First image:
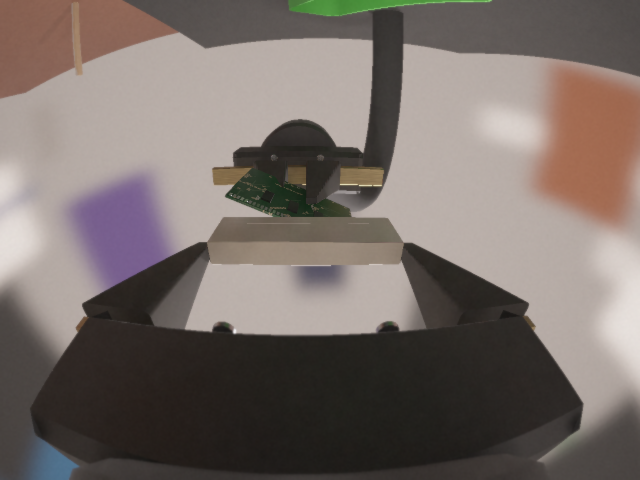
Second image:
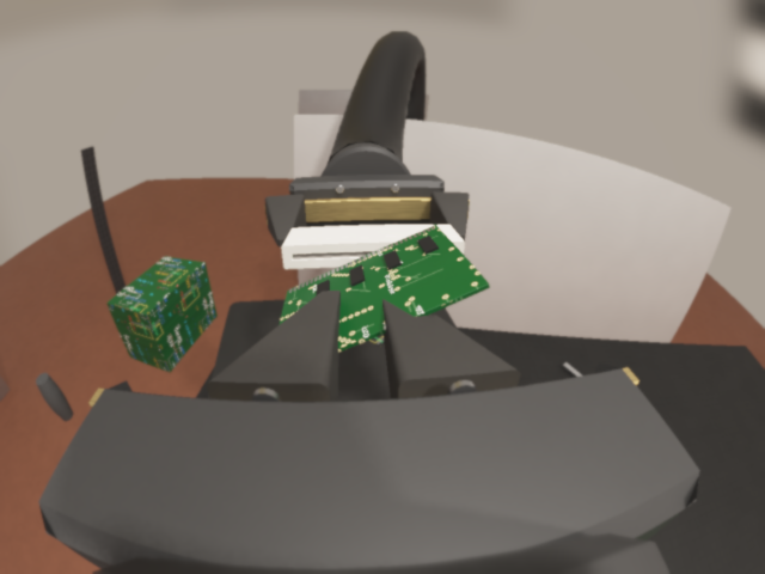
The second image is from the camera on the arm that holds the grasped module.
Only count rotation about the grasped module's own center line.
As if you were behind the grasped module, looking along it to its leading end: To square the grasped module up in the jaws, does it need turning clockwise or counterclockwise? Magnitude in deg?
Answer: Clockwise, 23°
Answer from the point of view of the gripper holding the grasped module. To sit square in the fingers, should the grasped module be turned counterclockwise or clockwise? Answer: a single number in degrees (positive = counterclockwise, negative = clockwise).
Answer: -23
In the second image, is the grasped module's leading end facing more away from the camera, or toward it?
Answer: Away
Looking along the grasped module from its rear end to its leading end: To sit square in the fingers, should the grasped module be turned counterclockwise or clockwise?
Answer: Clockwise
